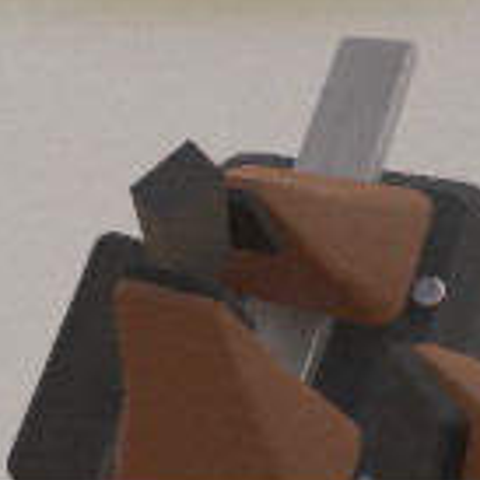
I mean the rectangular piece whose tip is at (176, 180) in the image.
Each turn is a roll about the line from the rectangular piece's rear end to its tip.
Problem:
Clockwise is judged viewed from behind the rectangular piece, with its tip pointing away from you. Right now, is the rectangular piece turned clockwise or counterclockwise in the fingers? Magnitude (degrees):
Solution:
30 degrees counterclockwise
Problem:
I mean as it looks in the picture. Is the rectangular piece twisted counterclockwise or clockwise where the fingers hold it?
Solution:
Clockwise
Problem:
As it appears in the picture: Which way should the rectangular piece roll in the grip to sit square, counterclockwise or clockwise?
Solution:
Counterclockwise
